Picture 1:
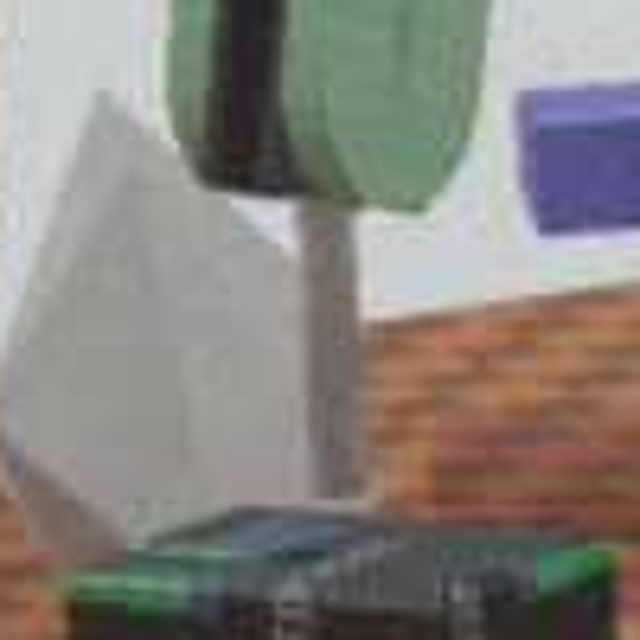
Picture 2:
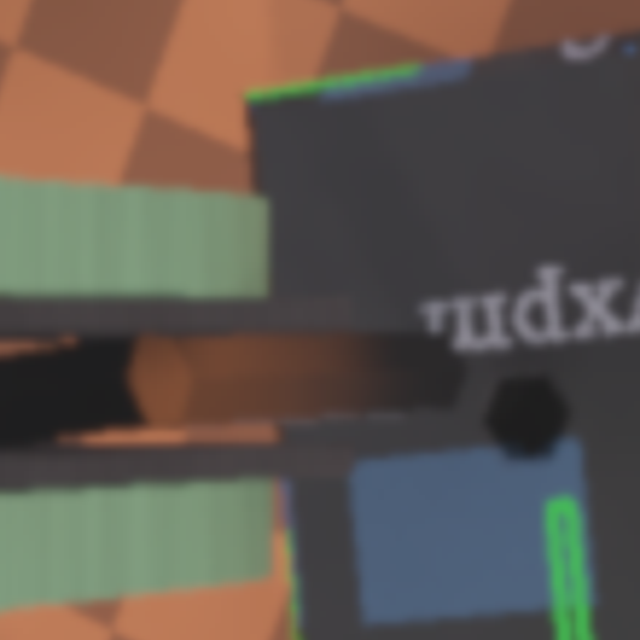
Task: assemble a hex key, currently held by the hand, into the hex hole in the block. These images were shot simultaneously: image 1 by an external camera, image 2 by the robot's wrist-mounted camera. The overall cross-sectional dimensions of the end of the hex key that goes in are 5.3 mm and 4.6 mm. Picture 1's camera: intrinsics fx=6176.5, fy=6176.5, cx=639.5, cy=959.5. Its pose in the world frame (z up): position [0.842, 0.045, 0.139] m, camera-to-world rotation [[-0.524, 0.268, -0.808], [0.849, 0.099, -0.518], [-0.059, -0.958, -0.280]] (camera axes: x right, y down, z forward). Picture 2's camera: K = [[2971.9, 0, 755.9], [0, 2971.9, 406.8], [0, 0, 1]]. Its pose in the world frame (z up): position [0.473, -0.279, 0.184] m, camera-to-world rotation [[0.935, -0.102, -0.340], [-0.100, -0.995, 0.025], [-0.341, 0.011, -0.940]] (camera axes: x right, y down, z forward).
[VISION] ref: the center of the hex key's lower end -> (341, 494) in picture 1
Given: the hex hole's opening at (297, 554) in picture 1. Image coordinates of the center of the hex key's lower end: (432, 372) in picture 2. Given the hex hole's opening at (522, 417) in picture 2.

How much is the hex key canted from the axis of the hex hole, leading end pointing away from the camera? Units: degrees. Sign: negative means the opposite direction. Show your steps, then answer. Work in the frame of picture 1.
If it were straight, the hex key would be seen about 78° from end-on
It's seen about 81° from end-on
Its tail end leans 81 - 78 = 3° farther from the camera, so its leading end points closer to the camera
=> -3
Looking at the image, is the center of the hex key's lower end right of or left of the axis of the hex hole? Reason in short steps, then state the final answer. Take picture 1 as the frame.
Leading end at (341, 494), hex hole at (297, 554)
Gap along the axis ≈ 5.1 mm
Pushed straight in, it lands at (345, 549)
Its miss has a component of 48.5 px right
Scale that way ≈ 11.09 px/mm
Offset = 48.5 / 11.09 = 4.4 mm
=> Right
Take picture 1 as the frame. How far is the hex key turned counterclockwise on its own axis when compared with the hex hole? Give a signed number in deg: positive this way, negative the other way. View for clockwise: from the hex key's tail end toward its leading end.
0
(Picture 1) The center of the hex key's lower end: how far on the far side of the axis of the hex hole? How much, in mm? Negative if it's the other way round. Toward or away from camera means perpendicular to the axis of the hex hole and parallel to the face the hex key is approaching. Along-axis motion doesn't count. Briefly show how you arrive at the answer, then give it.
Picture 1: leading end at (341, 494), hex hole at (297, 554)
Picture 2: leading end at (432, 372), hex hole at (522, 417)
Let g be the gap along the axis, d the offset away from picture 1's camera, and s the offset to the right in picture 1
s ≈ 4.4 mm
In picture 1 it looks 5.1 mm out along the axis: 0.98 g + 0.21 d = 5.1
In picture 2 it looks -2.8 mm across the axis (down is positive): 0.64 d - 0.77 s = -2.8
Solving: g = 5.0 mm, d = 0.9 mm
=> 0.9
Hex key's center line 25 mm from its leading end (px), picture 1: (324, 217)
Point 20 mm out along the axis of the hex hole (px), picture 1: (280, 335)
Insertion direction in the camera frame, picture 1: [0.06, 0.96, 0.28]
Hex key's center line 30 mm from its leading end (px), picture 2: (144, 384)
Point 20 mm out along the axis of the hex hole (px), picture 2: (369, 422)
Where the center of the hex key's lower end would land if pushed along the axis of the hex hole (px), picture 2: (469, 372)
